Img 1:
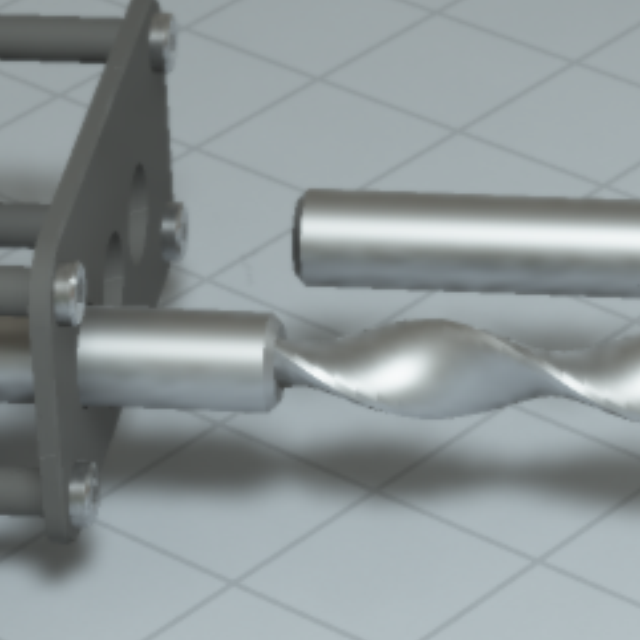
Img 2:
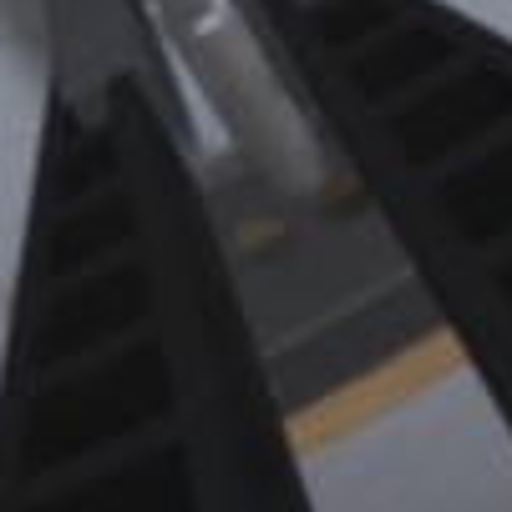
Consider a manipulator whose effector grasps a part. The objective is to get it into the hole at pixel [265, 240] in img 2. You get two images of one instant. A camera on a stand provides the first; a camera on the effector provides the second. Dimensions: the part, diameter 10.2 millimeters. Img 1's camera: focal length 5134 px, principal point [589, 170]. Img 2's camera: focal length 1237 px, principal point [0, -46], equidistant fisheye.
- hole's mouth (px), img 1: [138, 214]
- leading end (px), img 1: [298, 236]
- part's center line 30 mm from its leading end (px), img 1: [585, 247]
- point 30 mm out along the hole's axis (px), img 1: [418, 224]
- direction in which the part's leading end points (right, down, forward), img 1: [-1.00, -0.03, 0.09]
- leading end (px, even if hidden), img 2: [293, 171]
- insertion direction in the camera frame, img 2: [0.47, 0.62, 0.63]
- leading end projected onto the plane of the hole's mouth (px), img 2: [326, 226]
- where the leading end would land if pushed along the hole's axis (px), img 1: [119, 230]

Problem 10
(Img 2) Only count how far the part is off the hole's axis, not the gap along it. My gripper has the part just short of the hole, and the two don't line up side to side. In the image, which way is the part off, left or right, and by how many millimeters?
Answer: Right, 9.8 mm

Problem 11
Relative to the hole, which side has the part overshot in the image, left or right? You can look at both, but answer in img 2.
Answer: Right

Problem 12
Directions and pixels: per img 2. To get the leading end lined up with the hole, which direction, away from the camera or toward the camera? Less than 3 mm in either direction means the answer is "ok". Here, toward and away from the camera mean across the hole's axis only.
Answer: away

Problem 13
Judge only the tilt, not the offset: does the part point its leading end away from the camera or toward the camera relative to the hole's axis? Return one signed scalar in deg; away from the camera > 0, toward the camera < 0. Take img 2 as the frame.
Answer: 0.0
